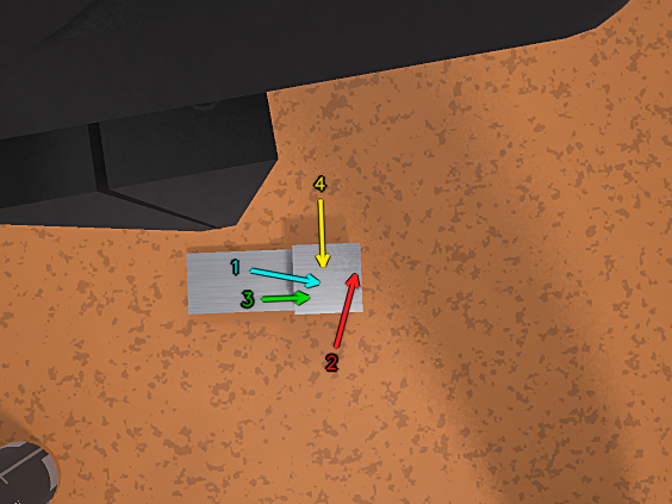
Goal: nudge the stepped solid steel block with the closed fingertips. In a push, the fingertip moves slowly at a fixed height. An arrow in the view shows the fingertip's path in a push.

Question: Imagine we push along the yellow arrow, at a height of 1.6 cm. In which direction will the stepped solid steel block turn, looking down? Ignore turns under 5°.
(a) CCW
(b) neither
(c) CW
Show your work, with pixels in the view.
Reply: The push goes from (320, 200) to (323, 265).
In the view, it goes mostly down.
The center of mass is at (298, 279).
The push's line passes right of the center of mass.
Pushing down, right of the center of mass, turns it clockwise.
Answer: c
